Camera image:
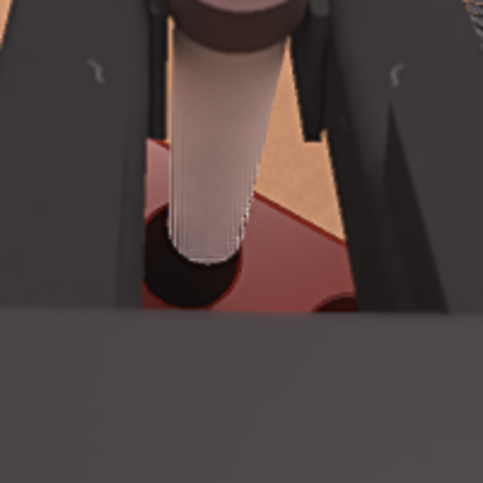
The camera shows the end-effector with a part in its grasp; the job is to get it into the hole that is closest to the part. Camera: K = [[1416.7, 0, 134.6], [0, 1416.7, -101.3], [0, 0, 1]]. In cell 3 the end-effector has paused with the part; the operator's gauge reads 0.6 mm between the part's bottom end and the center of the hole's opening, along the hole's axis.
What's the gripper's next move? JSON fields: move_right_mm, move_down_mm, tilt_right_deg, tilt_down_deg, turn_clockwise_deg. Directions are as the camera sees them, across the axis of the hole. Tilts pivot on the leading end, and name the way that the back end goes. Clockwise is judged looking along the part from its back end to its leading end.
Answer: {"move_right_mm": -2.7, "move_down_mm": 3.9, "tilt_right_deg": 5, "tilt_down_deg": 0, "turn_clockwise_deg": 0}
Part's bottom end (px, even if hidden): (206, 226)
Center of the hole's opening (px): (187, 254)
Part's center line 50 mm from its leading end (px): (219, 119)
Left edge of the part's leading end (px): (172, 226)
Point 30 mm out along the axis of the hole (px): (213, 201)
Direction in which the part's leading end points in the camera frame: [0.02, 0.45, 0.89]
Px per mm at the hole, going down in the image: 7.0
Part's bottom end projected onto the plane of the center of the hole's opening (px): (206, 227)
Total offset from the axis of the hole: 4.8 mm
